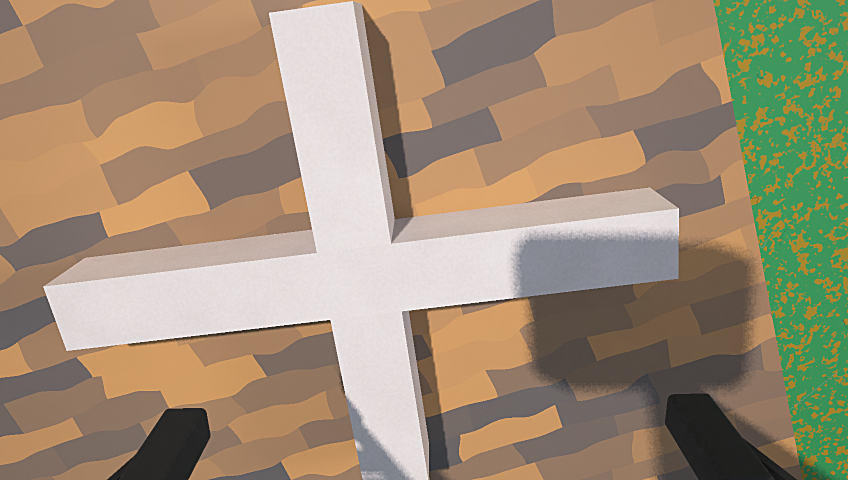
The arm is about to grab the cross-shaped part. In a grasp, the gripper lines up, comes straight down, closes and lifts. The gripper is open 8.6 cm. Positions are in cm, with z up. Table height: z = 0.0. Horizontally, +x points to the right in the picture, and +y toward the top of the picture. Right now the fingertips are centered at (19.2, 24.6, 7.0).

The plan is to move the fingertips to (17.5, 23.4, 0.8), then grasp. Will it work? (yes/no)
yes

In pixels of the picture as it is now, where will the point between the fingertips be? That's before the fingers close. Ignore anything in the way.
(375, 324)

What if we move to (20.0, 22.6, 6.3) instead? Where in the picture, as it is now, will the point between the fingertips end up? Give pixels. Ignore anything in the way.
(474, 477)

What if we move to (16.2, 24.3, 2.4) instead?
(319, 320)

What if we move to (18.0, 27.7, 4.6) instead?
(380, 222)
